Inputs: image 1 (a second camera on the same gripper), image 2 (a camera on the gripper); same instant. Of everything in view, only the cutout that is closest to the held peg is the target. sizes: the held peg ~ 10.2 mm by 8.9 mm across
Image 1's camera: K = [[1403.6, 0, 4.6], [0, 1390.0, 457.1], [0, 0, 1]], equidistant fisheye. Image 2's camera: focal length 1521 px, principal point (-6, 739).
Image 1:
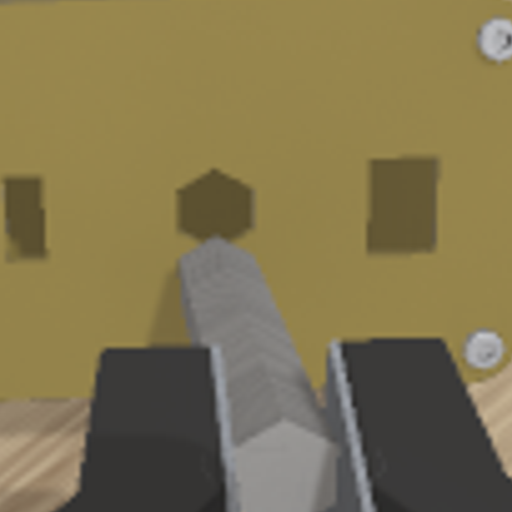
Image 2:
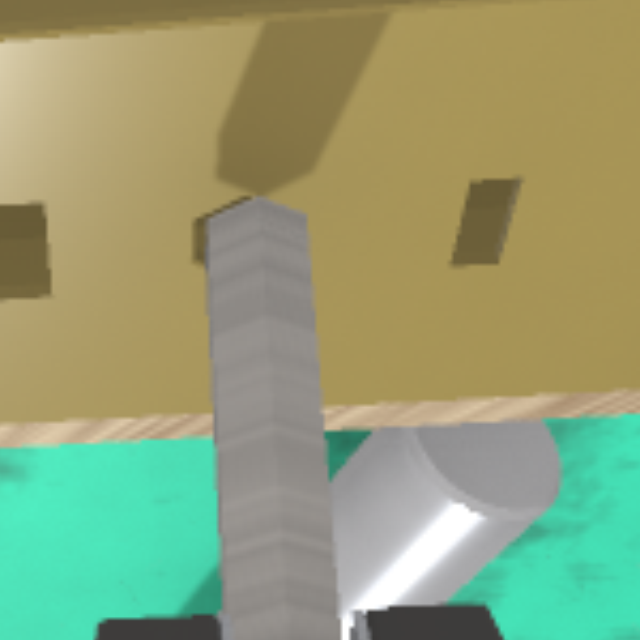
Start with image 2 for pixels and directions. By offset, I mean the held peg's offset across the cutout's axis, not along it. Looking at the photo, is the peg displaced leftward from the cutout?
No

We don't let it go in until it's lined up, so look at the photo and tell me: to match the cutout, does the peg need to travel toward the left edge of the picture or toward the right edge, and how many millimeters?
Toward the left edge, 1 mm

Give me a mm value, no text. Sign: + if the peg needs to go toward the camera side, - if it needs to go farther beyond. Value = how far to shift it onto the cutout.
-6

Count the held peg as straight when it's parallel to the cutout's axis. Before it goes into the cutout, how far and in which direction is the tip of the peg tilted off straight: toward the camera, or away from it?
3° toward the camera

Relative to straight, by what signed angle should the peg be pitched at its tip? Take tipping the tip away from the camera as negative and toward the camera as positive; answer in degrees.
-3°
